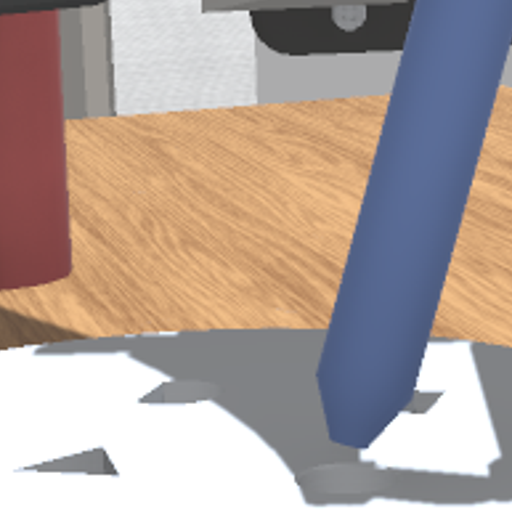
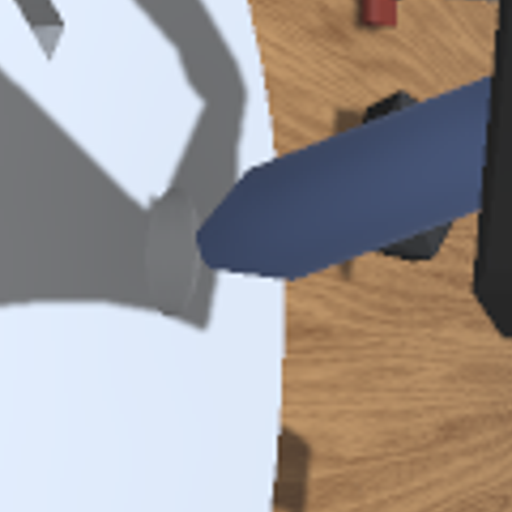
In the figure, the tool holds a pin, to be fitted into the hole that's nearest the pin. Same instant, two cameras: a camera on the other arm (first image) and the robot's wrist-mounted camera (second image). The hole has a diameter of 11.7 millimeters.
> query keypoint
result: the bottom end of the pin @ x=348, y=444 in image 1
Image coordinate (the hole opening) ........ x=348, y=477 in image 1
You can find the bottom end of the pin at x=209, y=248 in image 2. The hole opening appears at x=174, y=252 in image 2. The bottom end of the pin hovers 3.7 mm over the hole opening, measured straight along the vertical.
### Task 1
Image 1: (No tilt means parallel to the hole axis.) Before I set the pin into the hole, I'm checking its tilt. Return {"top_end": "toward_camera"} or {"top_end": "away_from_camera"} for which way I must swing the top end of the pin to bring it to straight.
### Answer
{"top_end": "toward_camera"}
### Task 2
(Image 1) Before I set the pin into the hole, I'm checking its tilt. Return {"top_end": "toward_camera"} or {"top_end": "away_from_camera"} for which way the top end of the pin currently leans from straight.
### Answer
{"top_end": "away_from_camera"}
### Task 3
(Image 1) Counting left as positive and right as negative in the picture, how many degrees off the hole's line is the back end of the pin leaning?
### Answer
-16°
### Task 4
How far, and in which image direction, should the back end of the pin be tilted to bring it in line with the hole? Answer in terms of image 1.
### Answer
16° to the left
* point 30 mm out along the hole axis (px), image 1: x=343, y=215
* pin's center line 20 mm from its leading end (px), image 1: x=394, y=273
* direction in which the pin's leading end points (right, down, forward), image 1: [-0.25, 0.95, 0.17]
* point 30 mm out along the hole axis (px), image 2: x=489, y=249
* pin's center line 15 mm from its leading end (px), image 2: x=353, y=193
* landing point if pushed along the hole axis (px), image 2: x=171, y=248
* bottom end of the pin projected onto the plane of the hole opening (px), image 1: x=348, y=475
